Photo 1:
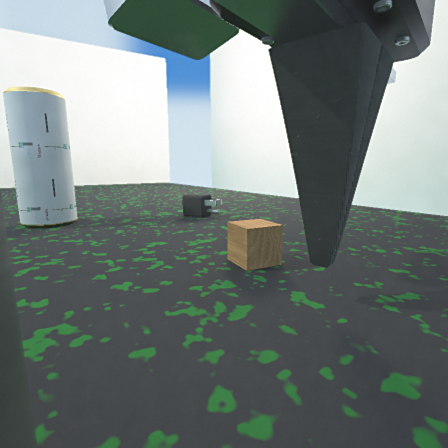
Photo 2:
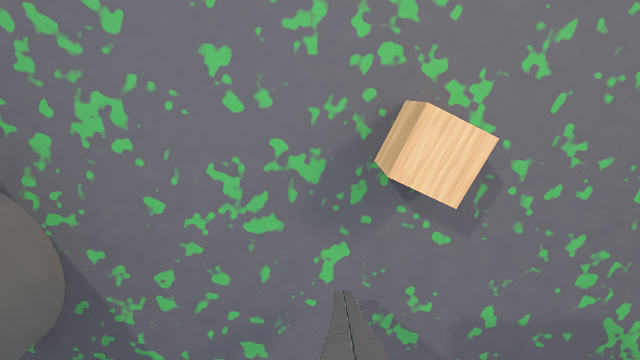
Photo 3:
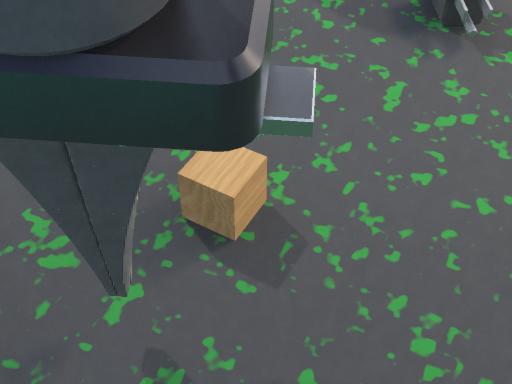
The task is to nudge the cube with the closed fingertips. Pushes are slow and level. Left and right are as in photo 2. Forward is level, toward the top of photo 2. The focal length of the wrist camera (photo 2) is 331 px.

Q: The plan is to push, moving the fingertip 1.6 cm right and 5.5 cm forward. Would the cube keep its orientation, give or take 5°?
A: No.
